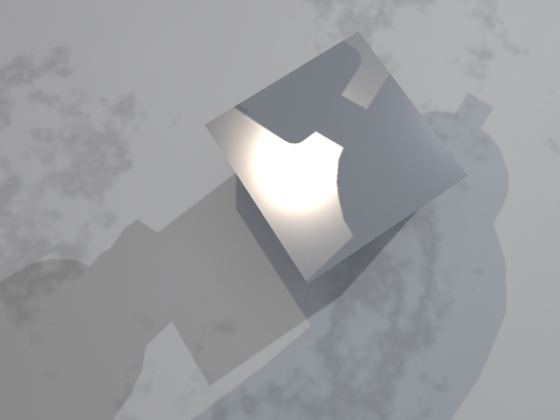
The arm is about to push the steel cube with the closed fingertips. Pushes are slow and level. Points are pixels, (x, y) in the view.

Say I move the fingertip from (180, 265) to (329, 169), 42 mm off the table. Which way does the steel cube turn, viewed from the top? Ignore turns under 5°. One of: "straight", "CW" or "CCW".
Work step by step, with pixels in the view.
In the view, it goes mostly right.
The center of mass is at (329, 174). Projected to the push's height, it's at (331, 167).
The push's line passes through the center of mass.
Pushing right, through the center of mass, slides it with almost no turn.
Answer: straight
